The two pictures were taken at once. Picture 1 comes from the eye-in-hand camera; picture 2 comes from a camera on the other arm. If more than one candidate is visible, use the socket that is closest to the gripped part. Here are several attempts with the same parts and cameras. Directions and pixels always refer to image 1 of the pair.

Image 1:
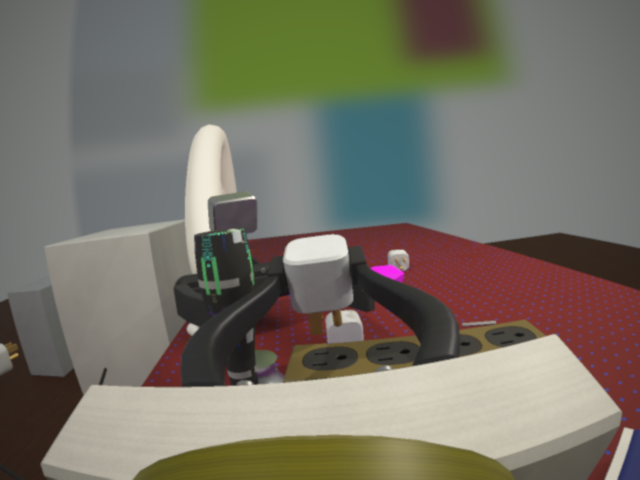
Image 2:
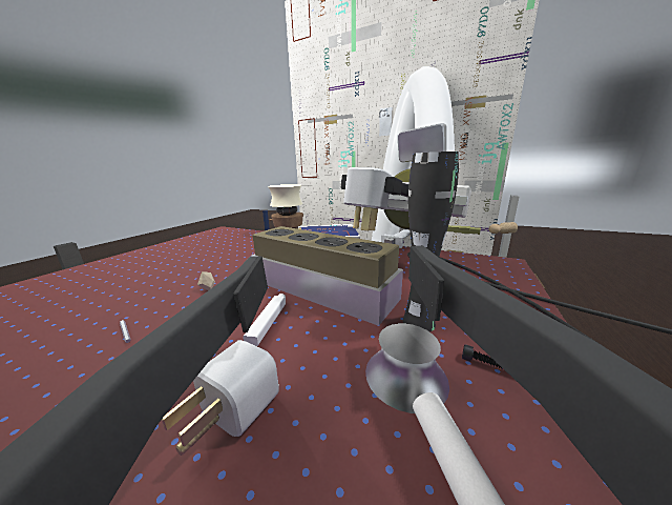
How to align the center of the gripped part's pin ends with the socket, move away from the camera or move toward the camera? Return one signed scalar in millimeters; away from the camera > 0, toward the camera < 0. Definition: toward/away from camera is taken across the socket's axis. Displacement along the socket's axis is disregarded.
-5

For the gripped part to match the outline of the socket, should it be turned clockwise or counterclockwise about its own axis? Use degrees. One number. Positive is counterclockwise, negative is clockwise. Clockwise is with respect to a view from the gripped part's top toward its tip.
-2

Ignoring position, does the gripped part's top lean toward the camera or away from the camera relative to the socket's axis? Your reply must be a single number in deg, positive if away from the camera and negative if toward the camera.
-12
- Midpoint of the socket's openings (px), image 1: (330, 357)
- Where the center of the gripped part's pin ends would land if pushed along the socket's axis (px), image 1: (329, 353)
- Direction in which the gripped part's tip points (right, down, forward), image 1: [0.14, 0.93, 0.35]

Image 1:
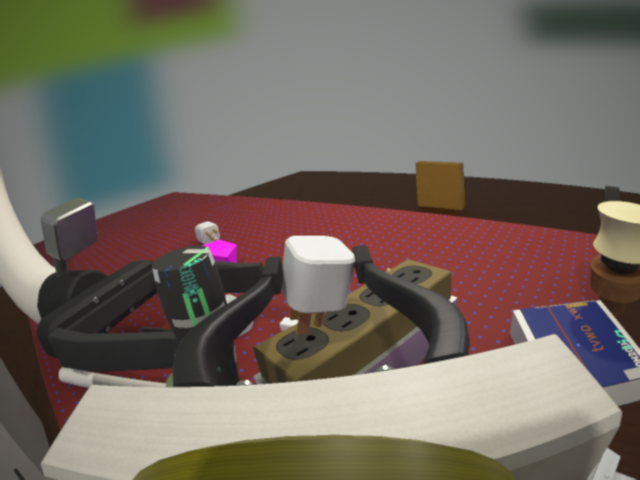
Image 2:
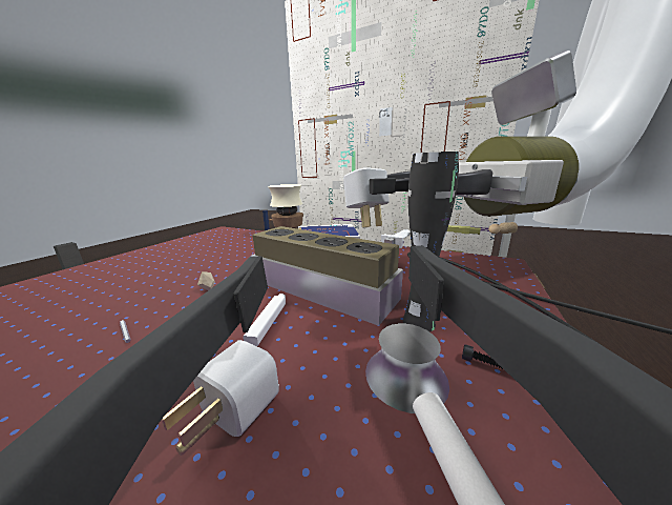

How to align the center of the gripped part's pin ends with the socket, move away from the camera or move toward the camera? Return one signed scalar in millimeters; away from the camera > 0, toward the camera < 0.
7

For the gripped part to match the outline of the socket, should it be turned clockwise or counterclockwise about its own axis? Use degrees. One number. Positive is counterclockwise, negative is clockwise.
21

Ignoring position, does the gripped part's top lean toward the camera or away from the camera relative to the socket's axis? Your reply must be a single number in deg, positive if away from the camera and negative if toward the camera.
-3
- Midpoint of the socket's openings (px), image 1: (302, 342)
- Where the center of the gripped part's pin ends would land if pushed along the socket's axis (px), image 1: (312, 348)
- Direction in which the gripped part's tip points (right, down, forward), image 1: [-0.15, 0.92, 0.35]
